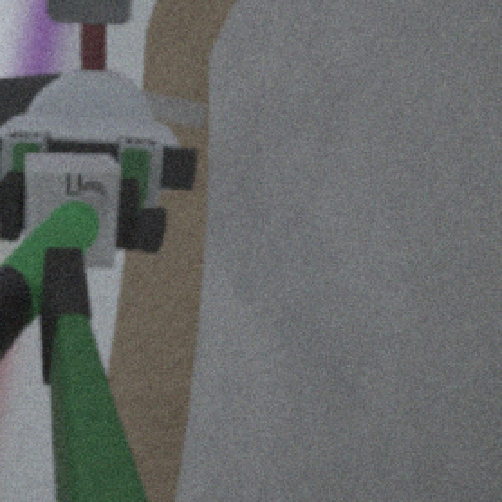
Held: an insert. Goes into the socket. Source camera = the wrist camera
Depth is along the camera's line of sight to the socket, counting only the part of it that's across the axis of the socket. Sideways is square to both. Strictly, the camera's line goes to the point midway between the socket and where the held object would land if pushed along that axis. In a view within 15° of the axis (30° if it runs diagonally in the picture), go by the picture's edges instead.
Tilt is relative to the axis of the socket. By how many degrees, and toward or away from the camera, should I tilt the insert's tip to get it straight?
11 degrees, toward the camera.

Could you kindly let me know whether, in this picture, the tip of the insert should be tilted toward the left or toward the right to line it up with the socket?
The tip should be tilted toward the left.

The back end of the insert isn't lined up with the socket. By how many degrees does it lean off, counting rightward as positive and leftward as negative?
-19°

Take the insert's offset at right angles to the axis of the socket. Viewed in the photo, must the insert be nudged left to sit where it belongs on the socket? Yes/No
No
